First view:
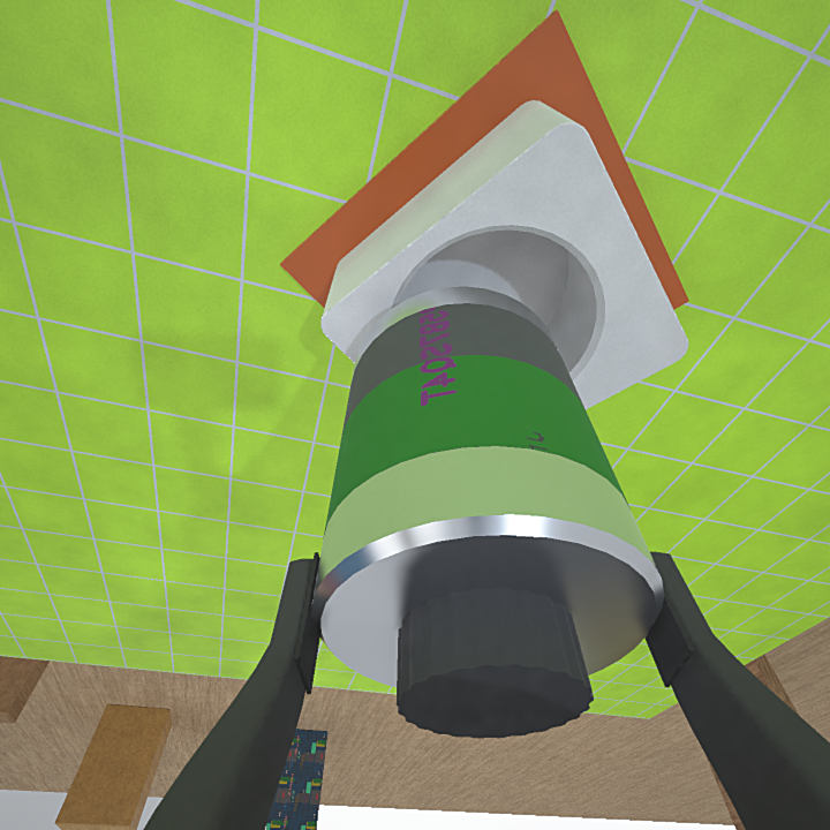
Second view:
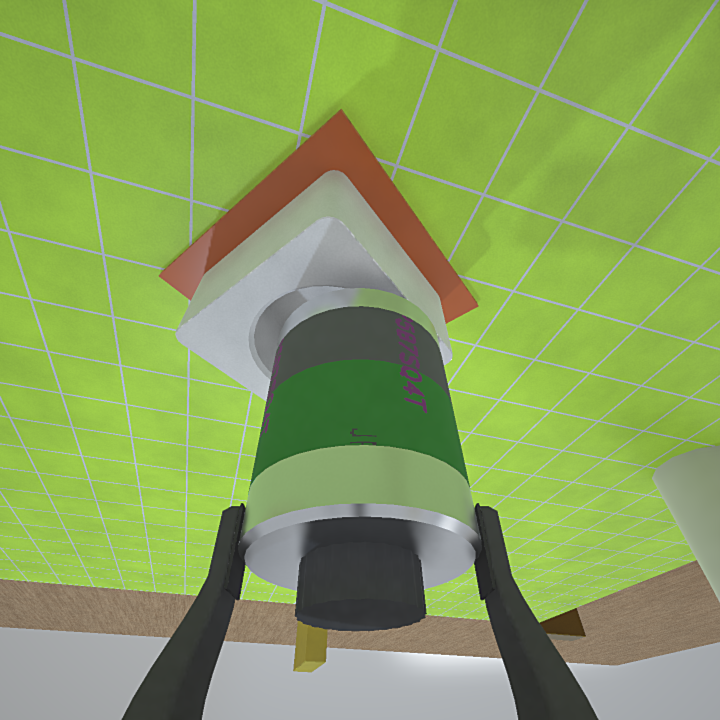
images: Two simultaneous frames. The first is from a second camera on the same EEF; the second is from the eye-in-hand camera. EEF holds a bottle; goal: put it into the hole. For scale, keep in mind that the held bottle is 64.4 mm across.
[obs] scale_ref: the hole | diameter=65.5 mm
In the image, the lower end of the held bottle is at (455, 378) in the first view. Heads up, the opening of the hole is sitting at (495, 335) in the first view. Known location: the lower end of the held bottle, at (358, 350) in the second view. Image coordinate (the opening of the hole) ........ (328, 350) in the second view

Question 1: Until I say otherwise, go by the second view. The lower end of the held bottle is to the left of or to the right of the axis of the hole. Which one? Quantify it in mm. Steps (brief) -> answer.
Leading end at (358, 350), hole at (328, 350)
Gap along the axis ≈ 10.2 mm
Pushed straight in, it lands at (358, 333)
Its miss has a component of 29.4 px right
Scale that way ≈ 2.3 px/mm
Offset = 29.4 / 2.3 = 12.8 mm
Final answer: Right, 12.8 mm
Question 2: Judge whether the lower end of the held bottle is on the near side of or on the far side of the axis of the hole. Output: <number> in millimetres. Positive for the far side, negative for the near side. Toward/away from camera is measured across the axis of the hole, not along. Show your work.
The second view: leading end at (358, 350), hole at (328, 350)
The first view: leading end at (455, 378), hole at (495, 335)
Let g be the gap along the axis, d the offset away from the second view's camera, and s the offset to the right in the second view
s ≈ 12.8 mm
In the second view it looks -1.1 mm out along the axis: 0.69 g + 0.72 d - 0.04 s = -1.1
In the first view it looks 9.6 mm out along the axis: 0.53 g - 0.79 d - 0.32 s = 9.6
Solving: g = 10.1 mm, d = -10.5 mm
Final answer: -10.5
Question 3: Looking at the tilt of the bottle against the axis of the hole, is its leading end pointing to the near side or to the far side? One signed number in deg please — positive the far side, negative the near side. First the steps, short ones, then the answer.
Leading end at (358, 350)
50 mm back along its center line: (359, 458)
If it were straight, that would be at (357, 457)
The difference has a component of 0.8 px to the far side
At about 1.68 px/mm, that's 0.8 / 1.68 = 0.5 mm
Its tail end leans asin(0.5 / 50) = 1° that way, so its leading end points to the near side
Final answer: -1
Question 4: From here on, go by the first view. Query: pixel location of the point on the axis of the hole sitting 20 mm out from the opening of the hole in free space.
(504, 370)
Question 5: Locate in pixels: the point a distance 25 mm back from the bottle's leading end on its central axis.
(461, 430)
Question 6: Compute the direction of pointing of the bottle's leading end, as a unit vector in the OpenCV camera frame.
[0.00, -0.64, 0.77]
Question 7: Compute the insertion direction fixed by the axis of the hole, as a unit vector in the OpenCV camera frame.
[-0.01, -0.64, 0.77]
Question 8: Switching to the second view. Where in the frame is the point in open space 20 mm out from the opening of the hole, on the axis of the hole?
(325, 384)
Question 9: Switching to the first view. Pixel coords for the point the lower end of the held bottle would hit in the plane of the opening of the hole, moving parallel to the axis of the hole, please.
(452, 361)
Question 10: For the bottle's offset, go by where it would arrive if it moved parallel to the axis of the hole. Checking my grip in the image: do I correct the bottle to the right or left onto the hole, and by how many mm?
Right, 15.3 mm
